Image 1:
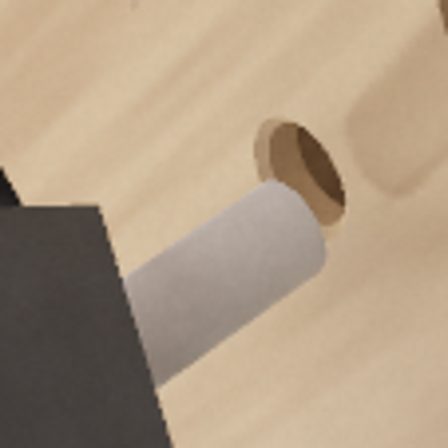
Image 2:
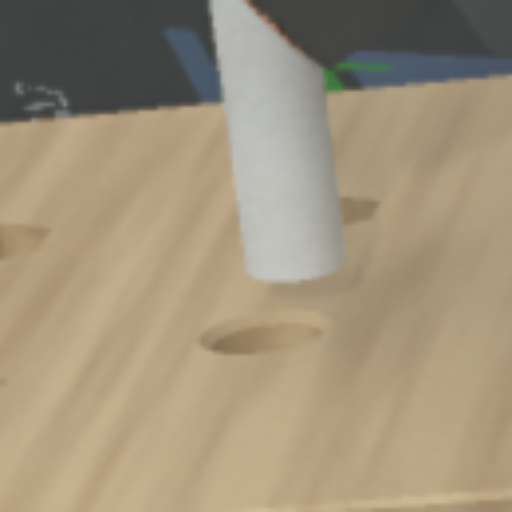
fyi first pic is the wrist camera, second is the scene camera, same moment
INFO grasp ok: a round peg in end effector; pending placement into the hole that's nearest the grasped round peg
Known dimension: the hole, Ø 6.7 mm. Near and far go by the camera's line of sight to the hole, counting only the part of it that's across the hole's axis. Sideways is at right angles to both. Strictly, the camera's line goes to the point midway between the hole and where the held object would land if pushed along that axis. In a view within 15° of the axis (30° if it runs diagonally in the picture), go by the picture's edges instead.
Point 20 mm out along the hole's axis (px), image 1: (52, 335)
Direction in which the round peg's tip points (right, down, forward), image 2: [0.14, 0.94, 0.30]

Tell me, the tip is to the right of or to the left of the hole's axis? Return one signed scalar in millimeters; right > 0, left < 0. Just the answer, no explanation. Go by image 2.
2.5

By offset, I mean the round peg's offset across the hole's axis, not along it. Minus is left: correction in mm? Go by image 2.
-2.5 mm
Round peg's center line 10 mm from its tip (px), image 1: (167, 313)
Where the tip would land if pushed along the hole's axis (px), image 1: (331, 201)
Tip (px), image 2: (296, 263)
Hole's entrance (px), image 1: (299, 178)
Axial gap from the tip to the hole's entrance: 3.6 mm

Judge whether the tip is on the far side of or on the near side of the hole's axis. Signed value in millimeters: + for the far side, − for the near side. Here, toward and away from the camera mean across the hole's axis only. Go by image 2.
1.1

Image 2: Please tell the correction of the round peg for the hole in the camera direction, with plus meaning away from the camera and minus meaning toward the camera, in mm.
-1.1 mm
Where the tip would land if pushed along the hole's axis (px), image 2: (305, 319)

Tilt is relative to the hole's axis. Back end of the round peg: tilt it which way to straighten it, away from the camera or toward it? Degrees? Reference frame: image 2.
Away from the camera, 3°

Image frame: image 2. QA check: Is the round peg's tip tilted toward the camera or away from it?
The tip is tilted 3° away from the camera.
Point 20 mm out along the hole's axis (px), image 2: (215, 11)
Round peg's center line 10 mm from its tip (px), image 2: (276, 106)
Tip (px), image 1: (290, 227)
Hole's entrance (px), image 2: (264, 331)
